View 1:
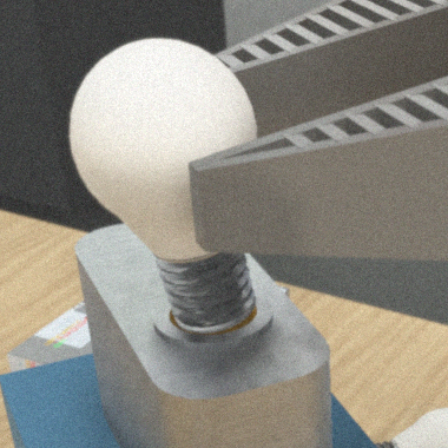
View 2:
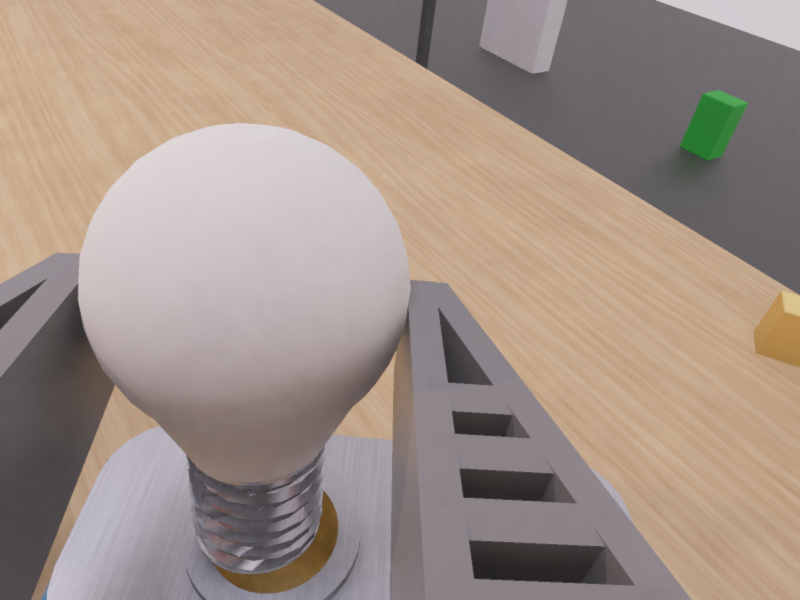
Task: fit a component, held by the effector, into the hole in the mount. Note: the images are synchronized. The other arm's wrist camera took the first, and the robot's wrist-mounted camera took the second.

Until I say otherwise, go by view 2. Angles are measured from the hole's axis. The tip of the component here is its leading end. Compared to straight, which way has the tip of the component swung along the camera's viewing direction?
Toward the camera
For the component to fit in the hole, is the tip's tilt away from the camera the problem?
No
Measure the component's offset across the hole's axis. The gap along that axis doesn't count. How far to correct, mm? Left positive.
-2.0 mm
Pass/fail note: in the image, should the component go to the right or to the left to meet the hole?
To the right
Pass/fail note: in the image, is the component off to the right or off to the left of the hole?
Off to the left
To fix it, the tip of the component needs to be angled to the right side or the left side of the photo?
It needs to be angled to the right side.
